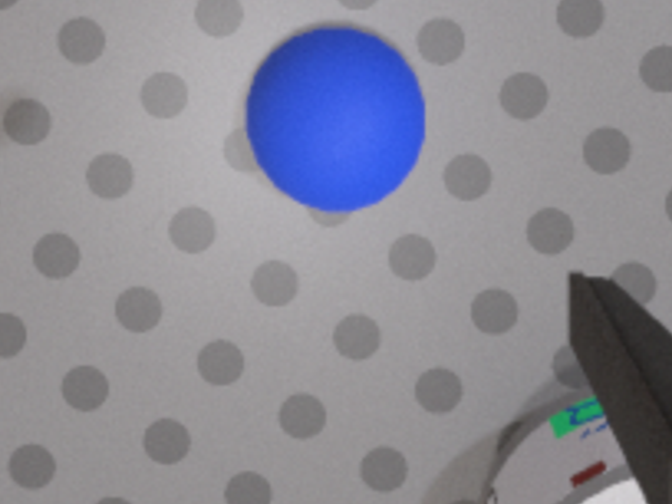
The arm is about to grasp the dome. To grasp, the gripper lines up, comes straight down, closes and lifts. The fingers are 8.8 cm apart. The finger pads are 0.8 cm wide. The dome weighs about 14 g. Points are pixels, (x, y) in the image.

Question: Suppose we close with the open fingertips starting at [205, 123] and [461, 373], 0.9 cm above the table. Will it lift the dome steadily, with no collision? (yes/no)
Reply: no
